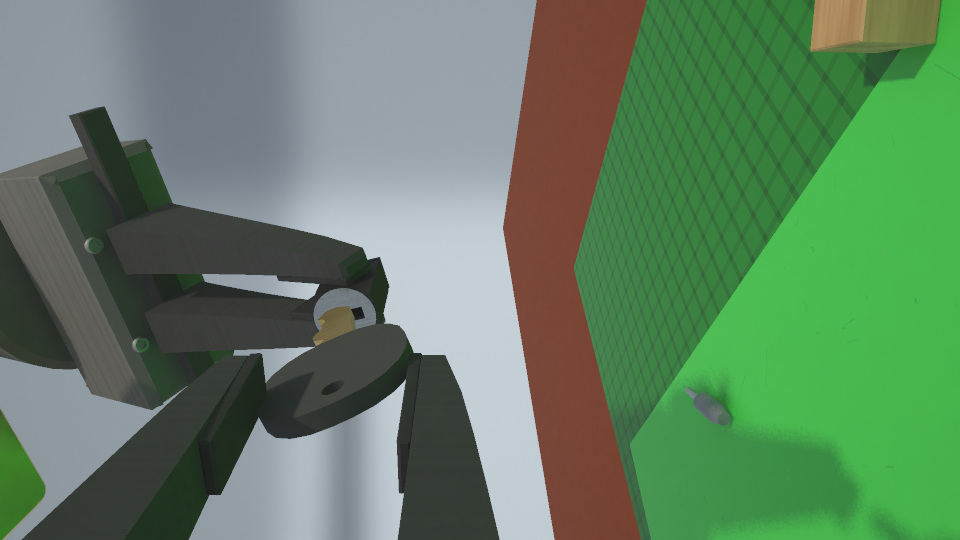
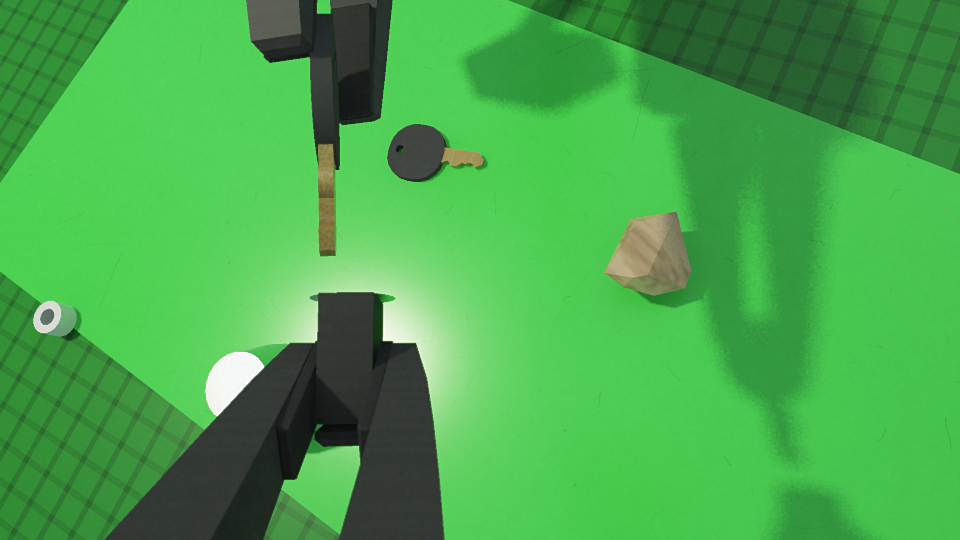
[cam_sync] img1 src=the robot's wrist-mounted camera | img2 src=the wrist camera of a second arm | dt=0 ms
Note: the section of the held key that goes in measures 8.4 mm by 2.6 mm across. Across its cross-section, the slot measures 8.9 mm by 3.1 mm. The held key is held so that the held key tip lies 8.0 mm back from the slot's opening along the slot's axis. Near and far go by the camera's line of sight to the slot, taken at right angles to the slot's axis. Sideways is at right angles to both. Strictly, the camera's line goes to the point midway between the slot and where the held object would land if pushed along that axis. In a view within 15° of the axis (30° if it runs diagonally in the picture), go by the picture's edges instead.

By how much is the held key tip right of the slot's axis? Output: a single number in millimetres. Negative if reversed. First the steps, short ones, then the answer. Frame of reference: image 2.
Leading end at [327, 253], slot at [352, 298]
Gap along the axis ≈ 8.0 mm
Pushed straight in, it lands at [326, 299]
Its miss has a component of 26.5 px left
Scale that way ≈ 6.0 px/mm
Offset = 26.5 / 6.0 = 4.4 mm
Final answer: -4.4
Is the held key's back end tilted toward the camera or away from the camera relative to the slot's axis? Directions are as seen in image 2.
away
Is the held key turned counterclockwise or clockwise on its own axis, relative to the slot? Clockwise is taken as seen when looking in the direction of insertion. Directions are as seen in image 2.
counterclockwise
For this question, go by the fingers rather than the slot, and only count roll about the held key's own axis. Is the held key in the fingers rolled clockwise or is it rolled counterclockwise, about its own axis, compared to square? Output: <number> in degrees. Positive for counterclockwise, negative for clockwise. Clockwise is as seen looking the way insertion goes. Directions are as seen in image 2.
22
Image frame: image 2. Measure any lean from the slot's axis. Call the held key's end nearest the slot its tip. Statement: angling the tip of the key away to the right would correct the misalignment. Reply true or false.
false
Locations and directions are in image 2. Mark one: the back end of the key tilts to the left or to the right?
left
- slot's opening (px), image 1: [345, 316]
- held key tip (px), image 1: [333, 314]
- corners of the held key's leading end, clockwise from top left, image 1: [325, 311], [336, 307], [341, 317], [330, 322]
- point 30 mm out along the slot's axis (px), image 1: [321, 385]
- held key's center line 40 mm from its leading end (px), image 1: [337, 392]
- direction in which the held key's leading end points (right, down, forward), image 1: [-0.22, -0.26, 0.94]
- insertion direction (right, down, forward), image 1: [-0.03, -0.38, 0.93]
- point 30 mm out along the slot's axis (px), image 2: [355, 131]
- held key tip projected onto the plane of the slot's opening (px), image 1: [339, 299]
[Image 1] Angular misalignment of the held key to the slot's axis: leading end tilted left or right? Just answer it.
left
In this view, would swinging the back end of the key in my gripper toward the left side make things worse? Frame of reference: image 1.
No
